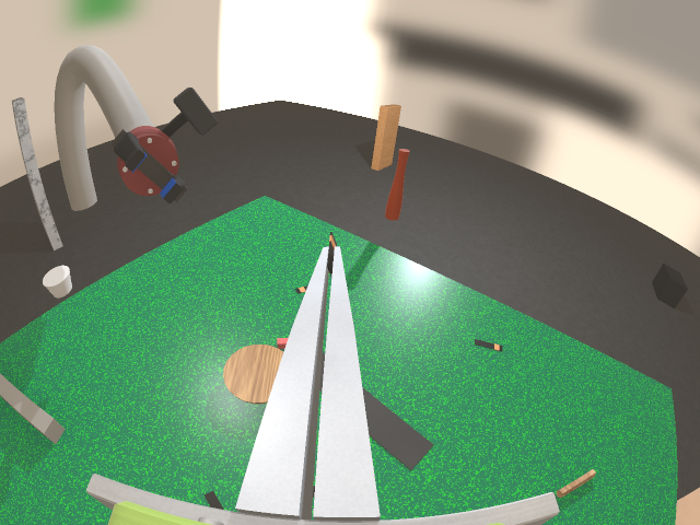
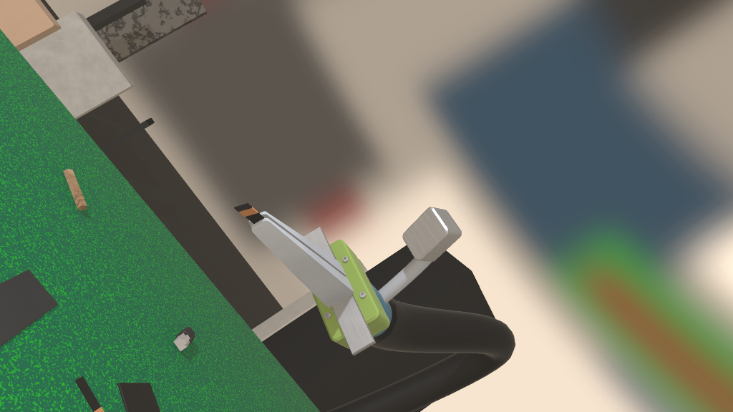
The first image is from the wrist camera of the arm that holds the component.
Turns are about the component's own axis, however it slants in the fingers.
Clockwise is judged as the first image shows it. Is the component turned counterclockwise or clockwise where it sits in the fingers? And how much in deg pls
Counterclockwise, 18°

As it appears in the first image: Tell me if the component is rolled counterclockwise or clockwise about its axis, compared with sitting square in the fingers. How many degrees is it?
Counterclockwise, 18°
